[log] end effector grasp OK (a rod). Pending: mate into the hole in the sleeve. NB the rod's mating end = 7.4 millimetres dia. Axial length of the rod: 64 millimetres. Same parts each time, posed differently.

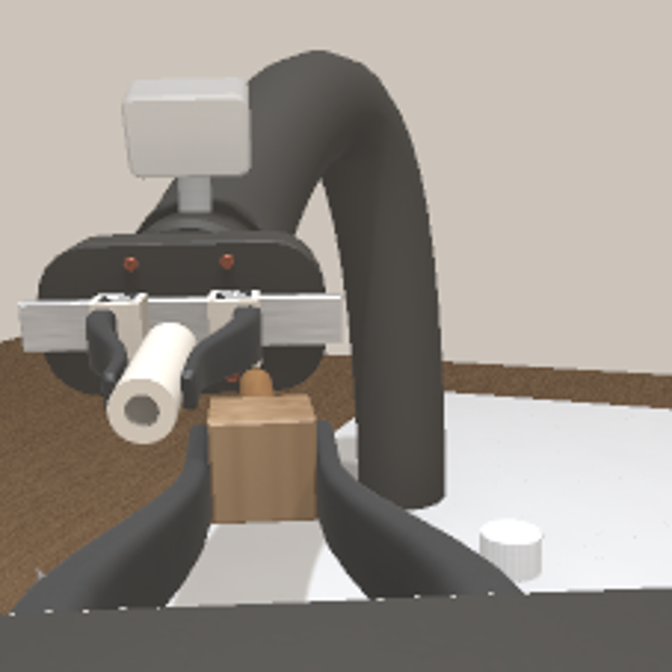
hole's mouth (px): [141, 411]
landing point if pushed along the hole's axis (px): [257, 367]
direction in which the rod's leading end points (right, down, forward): [-0.04, -0.20, 0.98]

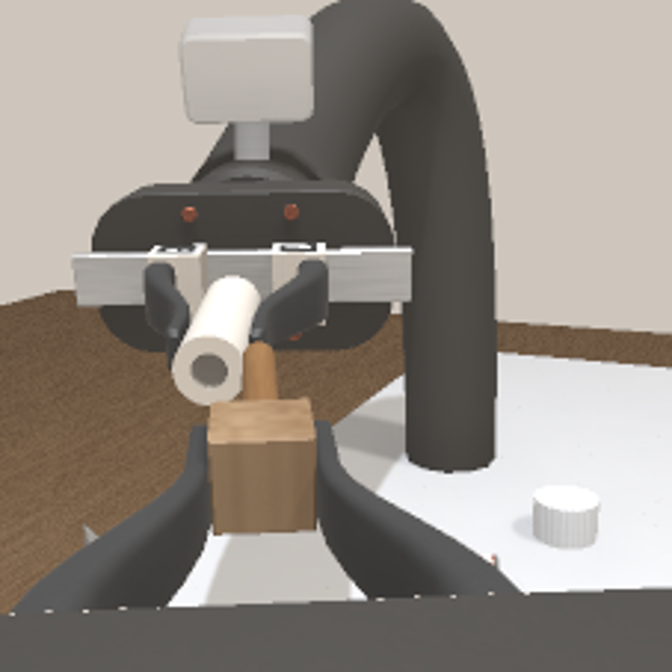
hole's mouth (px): [209, 371]
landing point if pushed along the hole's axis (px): [259, 352]
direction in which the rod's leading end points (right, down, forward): [-0.03, -0.34, 0.94]

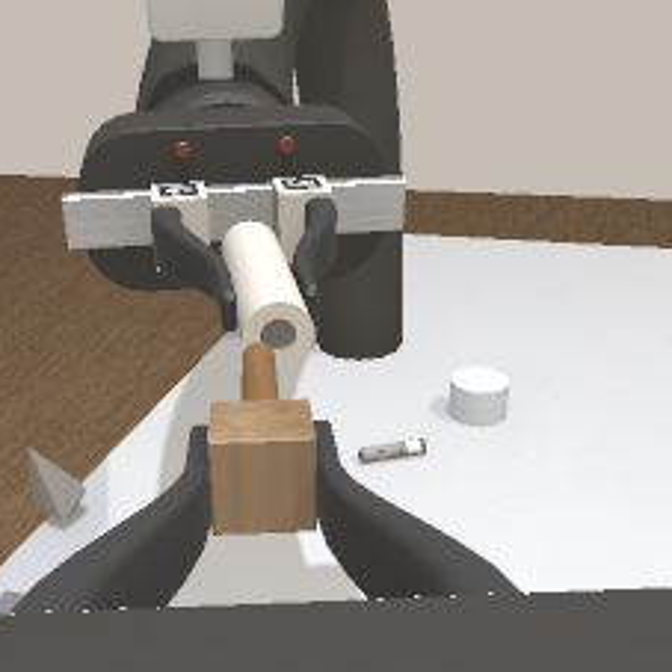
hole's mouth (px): [278, 335]
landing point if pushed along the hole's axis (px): [253, 337]
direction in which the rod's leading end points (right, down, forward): [-0.03, -0.34, 0.94]

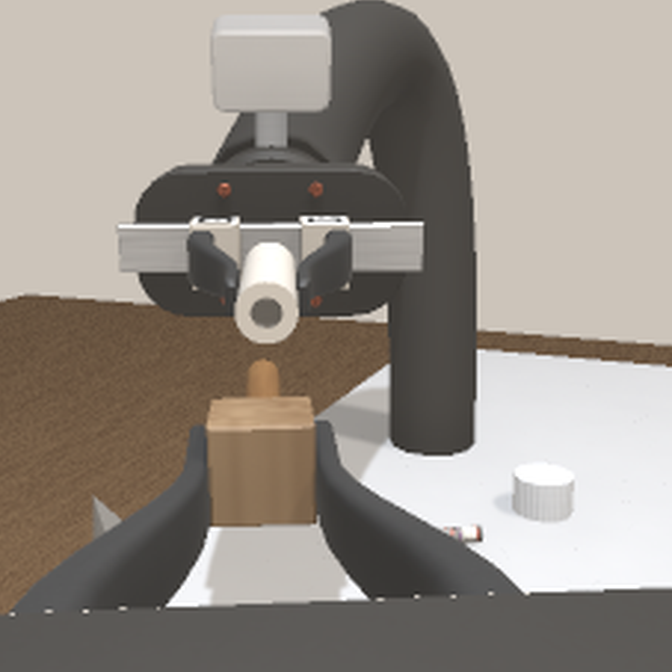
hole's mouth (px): [266, 313]
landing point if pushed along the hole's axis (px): [265, 329]
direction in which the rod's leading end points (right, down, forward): [-0.01, -0.25, 0.97]
